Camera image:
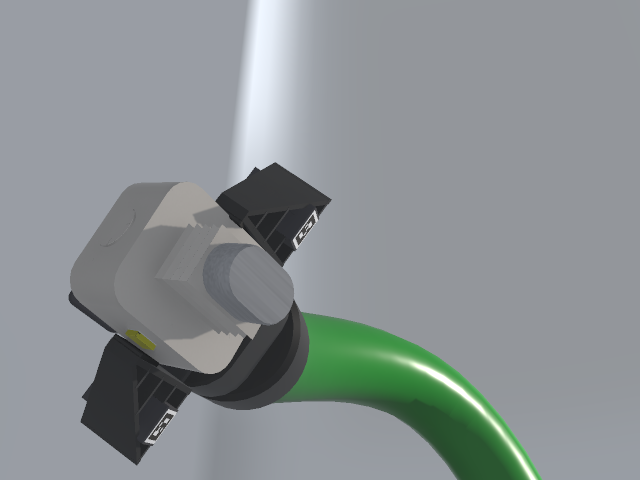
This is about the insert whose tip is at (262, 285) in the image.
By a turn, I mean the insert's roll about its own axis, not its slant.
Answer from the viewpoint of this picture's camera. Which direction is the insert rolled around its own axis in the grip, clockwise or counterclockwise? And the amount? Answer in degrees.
Clockwise, 3°

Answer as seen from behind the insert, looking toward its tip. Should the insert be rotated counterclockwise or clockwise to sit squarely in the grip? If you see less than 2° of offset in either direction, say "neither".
Clockwise

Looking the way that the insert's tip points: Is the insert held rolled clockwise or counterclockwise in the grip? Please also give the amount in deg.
Counterclockwise, 3°
